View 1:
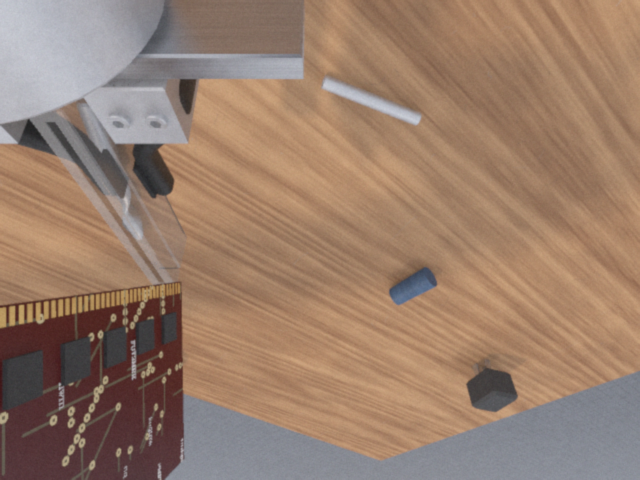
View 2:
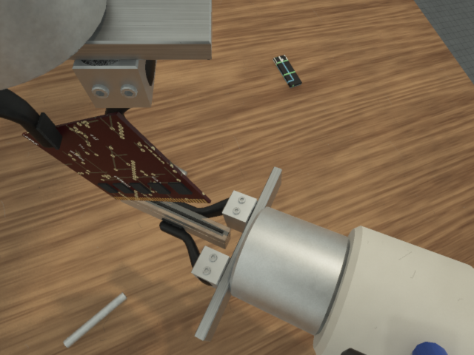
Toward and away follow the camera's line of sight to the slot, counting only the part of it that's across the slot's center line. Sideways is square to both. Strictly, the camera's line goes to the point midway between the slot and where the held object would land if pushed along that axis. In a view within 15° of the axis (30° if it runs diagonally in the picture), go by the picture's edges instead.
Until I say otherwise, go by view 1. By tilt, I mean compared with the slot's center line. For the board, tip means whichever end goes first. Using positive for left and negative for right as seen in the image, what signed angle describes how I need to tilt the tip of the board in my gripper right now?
-17.0°

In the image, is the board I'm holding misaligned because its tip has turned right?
No

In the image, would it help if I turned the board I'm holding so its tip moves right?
Yes

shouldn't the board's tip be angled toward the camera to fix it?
no

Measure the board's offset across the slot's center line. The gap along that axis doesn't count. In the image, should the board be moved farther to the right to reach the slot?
No

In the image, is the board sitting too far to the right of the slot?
Yes

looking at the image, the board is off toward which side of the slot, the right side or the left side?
the right side

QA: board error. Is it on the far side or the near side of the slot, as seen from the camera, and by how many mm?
Near side, 2 mm

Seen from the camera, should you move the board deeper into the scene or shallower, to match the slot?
Deeper

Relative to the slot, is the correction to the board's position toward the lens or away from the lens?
Away from the lens
